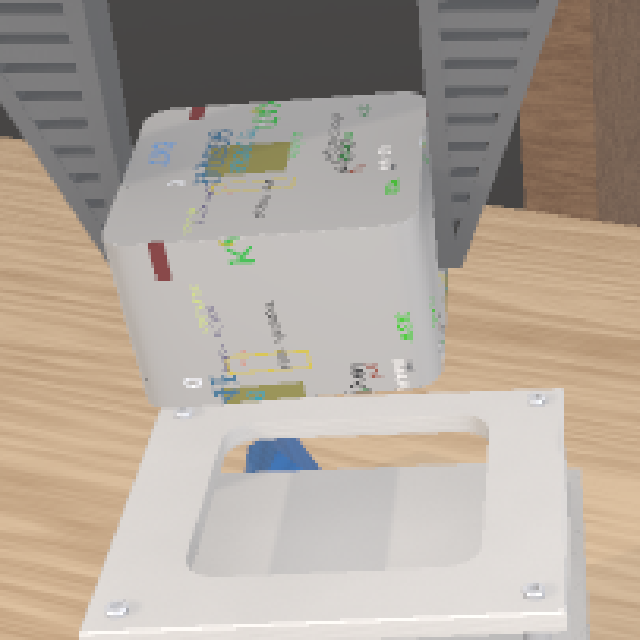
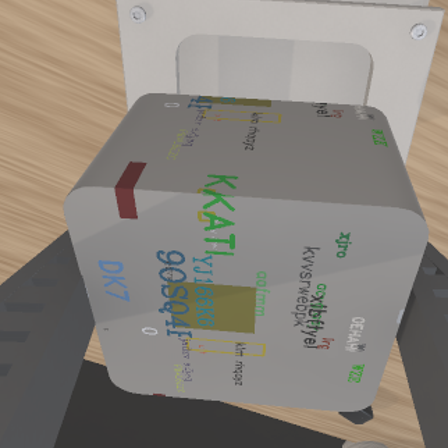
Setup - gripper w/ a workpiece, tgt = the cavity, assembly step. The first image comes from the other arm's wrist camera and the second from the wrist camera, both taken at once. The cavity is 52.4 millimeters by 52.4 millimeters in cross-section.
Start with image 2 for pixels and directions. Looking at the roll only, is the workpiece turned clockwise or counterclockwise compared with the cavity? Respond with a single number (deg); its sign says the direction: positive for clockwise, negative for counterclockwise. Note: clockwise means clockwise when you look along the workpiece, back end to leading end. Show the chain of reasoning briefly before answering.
Across its leading end, its midline runs from (143, 196) to (370, 212)
Matched to the cavity, that would run from (143, 195) to (369, 213)
So it's rolled about 1° counterclockwise
Answer: -1
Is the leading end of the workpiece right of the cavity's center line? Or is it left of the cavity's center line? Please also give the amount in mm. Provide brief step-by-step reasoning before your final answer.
Leading end at (255, 204), cavity at (269, 131)
Gap along the axis ≈ 36.4 mm
Pushed straight in, it lands at (260, 133)
Its miss has a component of 9.6 px left
Scale that way ≈ 3.48 px/mm
Offset = 9.6 / 3.48 = 2.8 mm
Answer: Left, 2.8 mm
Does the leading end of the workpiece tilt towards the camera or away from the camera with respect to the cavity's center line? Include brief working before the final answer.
If it were straight, the workpiece would be seen about 34° from end-on
It's seen about 38° from end-on
Its back end leans 38 - 34 = 4° away from the camera, so its leading end points towards the camera
Answer: Towards
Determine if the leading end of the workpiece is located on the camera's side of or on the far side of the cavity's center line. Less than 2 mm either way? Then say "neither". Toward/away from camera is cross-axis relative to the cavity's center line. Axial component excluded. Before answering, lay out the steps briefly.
Image 2: leading end at (255, 204), cavity at (269, 131)
Image 1: leading end at (306, 320), cavity at (345, 490)
Let g be the gap along the axis, d the offset away from image 2's camera, and s the offset to the right in image 2
s ≈ -2.7 mm
In image 2 it looks 15.7 mm out along the axis: 0.41 g + 0.91 d + 0.02 s = 15.7
In image 1 it looks 30.5 mm out along the axis: 0.84 g - 0.53 d - 0.08 s = 30.5
Solving: g = 36.6 mm, d = 0.8 mm
Answer: neither
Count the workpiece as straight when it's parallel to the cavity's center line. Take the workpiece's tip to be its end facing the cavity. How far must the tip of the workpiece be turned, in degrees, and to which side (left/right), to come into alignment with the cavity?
2 degrees, left
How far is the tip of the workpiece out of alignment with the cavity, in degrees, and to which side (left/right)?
2 degrees, right
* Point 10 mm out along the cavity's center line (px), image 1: (339, 444)
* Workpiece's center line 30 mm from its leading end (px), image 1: (274, 165)
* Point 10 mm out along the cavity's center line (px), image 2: (269, 147)
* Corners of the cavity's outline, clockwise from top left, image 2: (174, 32), (378, 44), (346, 212), (181, 202)
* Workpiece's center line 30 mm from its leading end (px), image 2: (241, 318)
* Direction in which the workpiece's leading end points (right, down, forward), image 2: [0.07, -0.56, 0.82]
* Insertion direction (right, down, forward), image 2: [0.03, -0.51, 0.86]
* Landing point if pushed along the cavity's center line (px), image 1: (330, 493)
